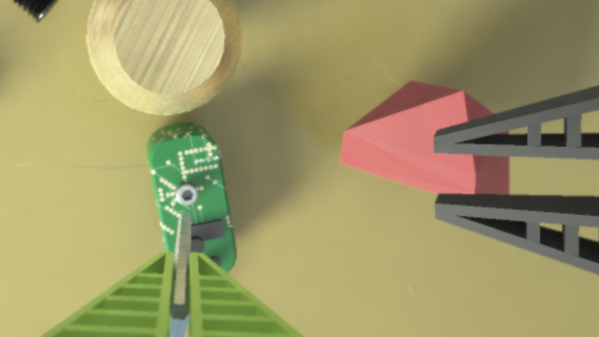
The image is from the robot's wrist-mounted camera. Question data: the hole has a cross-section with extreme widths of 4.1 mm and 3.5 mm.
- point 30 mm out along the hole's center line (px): [199, 225]
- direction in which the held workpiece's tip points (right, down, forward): [0.05, -0.08, 1.00]
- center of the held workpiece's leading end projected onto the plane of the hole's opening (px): [176, 191]

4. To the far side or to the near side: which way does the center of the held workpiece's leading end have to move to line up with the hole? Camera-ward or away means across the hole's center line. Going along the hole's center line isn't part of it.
far side

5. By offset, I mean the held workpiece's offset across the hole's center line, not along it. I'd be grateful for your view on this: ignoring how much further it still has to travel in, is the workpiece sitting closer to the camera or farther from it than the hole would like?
closer

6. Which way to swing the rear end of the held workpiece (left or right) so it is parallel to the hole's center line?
right

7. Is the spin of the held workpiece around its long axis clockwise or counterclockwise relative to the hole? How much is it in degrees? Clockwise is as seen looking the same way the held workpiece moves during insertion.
Hard to tell from this view: somewhere between 25 deg clockwise and 3 deg counterclockwise. I'd look again from closer, or from another side.
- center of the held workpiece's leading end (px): [185, 217]
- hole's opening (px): [187, 195]
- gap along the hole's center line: 26.7 mm
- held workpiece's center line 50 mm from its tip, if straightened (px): [211, 293]
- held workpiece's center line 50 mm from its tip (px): [181, 266]

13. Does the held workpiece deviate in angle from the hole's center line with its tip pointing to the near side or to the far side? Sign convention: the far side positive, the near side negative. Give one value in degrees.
9
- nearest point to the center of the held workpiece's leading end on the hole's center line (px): [197, 222]
